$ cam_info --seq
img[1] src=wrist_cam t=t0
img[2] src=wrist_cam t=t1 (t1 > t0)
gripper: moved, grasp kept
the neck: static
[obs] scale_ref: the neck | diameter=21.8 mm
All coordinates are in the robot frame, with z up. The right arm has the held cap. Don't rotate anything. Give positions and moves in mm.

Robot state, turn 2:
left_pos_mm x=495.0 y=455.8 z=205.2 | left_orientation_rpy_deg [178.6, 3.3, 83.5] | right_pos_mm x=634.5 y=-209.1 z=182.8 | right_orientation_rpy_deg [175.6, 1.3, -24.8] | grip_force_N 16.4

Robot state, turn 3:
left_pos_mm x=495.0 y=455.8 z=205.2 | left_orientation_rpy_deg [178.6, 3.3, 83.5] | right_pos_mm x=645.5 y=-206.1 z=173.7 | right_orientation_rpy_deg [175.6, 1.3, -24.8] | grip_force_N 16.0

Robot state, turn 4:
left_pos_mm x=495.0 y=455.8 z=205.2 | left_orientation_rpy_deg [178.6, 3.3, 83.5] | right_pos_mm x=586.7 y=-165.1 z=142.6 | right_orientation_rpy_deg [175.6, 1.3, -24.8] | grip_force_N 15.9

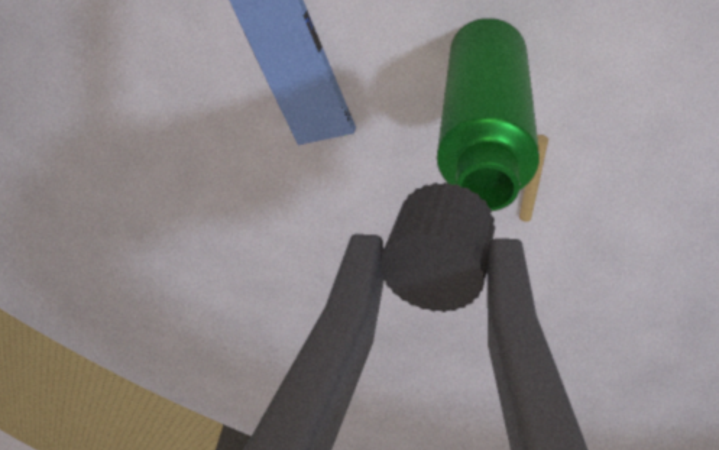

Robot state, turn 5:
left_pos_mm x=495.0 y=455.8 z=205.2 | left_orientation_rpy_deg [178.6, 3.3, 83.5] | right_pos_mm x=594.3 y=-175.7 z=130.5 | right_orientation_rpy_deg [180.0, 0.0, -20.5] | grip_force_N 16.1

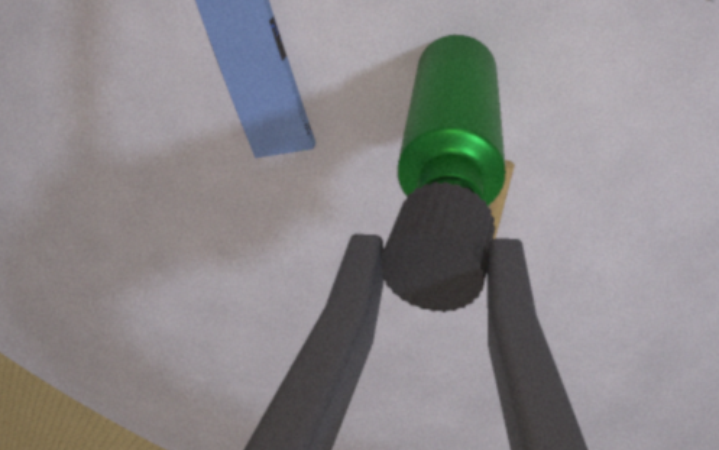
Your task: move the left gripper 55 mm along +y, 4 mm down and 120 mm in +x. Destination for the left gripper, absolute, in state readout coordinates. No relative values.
x=615.0 y=510.8 z=201.2

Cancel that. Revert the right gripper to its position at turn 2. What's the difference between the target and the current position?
x=40.2 y=-33.4 z=52.3

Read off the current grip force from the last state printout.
16.1 N

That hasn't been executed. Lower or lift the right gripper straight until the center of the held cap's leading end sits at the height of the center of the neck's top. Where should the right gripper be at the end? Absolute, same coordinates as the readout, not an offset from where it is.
x=594.3 y=-175.7 z=115.8
